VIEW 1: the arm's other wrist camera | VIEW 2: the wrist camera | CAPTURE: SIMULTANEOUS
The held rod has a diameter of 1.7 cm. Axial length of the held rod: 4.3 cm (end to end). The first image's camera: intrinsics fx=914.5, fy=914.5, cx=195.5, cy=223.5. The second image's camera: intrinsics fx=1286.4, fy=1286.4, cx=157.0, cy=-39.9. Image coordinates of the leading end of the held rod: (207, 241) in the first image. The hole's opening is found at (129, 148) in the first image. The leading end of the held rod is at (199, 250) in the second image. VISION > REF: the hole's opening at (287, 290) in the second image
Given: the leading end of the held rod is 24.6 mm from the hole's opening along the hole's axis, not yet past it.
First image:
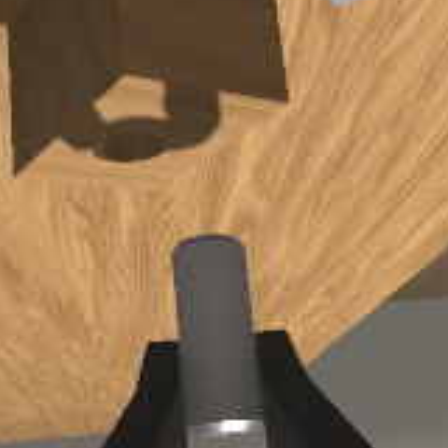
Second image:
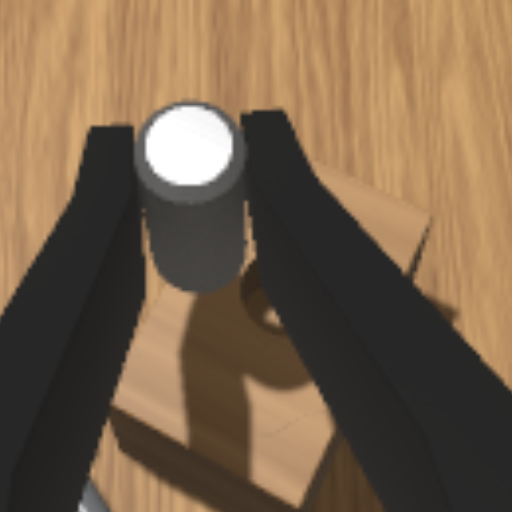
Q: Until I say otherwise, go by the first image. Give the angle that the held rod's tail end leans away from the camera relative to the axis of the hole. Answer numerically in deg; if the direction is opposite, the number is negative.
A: 0
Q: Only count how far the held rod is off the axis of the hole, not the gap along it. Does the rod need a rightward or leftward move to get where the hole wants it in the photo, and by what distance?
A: Leftward, 16 mm
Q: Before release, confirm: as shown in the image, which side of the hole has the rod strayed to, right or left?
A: Right
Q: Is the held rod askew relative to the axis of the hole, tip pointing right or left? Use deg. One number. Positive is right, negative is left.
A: 0
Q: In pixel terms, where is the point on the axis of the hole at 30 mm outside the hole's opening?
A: (139, 271)
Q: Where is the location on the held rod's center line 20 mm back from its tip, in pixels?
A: (215, 327)
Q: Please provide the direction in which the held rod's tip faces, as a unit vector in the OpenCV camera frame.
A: [-0.09, -0.96, 0.28]
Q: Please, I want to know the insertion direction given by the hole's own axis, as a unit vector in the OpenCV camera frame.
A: [-0.09, -0.96, 0.28]
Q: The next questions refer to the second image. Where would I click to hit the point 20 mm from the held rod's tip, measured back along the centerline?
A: (194, 206)
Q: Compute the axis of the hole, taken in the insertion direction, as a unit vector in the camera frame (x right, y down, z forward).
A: [0.06, 0.55, 0.83]
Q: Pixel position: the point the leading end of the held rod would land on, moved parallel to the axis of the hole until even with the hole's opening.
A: (203, 297)
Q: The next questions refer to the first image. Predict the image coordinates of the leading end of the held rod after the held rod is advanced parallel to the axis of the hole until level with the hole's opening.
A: (197, 142)
